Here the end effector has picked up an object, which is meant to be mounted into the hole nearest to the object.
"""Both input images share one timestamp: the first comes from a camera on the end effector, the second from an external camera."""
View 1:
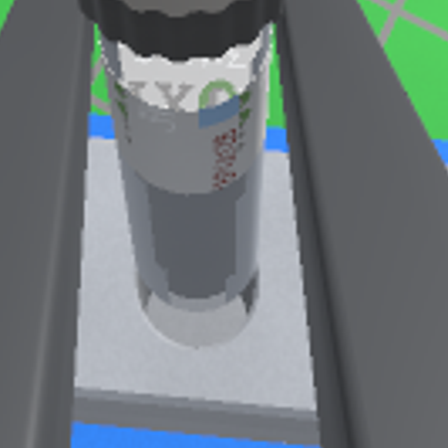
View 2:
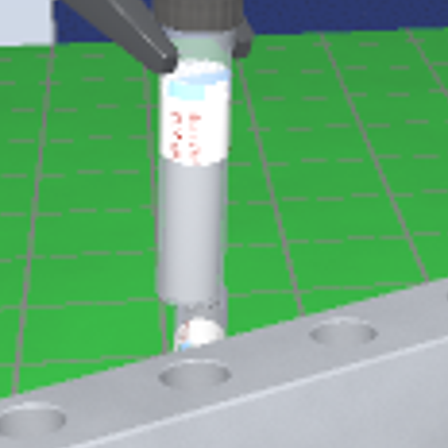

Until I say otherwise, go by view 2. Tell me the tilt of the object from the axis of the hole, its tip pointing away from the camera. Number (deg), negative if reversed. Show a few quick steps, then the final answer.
If it were straight, the object would be seen about 67° from end-on
It's seen about 62° from end-on
Its upper end leans 67 - 62 = 5° nearer to the camera, so its tip points further from the camera
Answer: +5
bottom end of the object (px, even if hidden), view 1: (195, 246)
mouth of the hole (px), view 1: (195, 278)
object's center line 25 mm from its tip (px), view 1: (191, 167)
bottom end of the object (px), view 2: (190, 295)
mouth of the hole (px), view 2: (194, 374)
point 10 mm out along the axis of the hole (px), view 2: (192, 336)
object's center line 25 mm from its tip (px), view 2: (192, 201)
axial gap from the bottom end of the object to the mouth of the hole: 20.8 mm
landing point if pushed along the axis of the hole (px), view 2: (194, 374)
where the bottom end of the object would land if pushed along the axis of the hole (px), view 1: (196, 279)
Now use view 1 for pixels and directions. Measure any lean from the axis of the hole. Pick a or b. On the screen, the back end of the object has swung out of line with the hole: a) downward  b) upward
b
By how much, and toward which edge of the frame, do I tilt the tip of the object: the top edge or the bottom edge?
7° toward the top edge
